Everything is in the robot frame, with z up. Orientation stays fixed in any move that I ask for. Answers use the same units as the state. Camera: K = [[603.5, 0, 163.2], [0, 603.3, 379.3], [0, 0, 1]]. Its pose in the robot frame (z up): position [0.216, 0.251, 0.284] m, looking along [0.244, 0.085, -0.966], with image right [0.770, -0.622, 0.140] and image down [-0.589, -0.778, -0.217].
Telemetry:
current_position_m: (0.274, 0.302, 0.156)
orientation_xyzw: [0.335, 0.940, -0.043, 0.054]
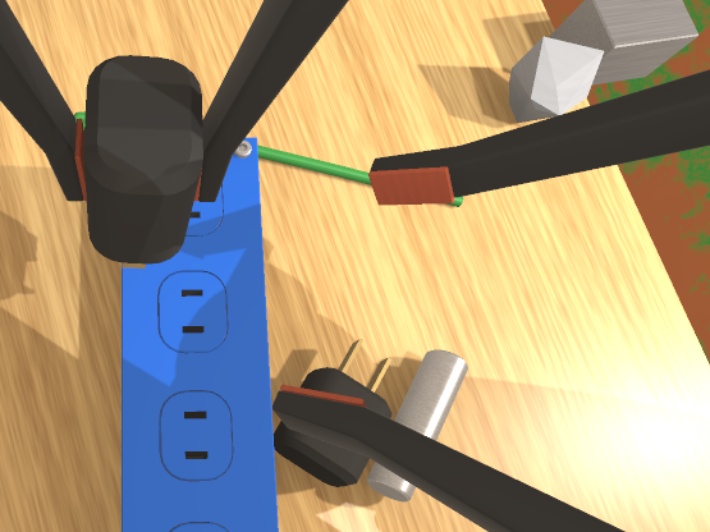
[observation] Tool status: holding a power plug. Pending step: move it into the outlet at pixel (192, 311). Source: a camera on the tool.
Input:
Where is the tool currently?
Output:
(0.274, 0.302, 0.156)
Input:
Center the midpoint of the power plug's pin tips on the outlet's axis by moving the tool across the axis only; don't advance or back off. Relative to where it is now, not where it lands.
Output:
(0.010, -0.016, 0.002)
